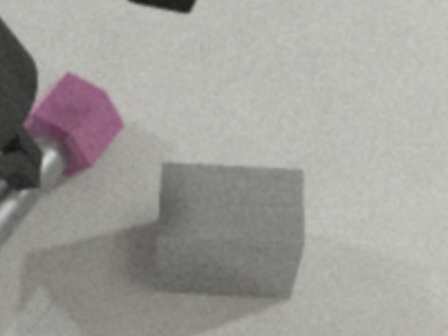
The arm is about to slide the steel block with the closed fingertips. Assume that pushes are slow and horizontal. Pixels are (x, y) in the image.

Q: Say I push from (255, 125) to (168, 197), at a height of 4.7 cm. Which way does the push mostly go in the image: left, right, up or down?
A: left

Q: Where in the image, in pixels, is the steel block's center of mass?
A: (227, 232)

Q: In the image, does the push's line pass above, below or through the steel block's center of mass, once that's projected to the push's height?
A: Above it

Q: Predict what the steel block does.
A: It slides, and turns counterclockwise by about 30° (seen from above).
